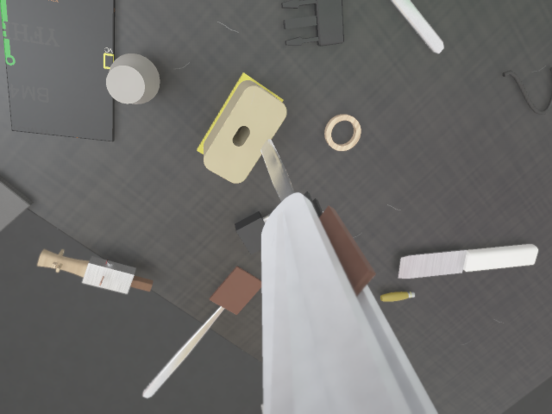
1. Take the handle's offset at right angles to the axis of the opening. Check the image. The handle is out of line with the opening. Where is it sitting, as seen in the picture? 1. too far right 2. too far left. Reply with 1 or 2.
1
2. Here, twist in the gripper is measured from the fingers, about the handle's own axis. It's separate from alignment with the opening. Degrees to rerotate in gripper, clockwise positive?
+9°
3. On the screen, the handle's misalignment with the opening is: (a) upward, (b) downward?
(b) downward
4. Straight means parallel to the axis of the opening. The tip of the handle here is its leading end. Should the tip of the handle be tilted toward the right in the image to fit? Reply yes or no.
no
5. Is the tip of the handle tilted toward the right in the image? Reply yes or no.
yes
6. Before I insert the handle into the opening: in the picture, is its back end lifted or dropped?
Dropped
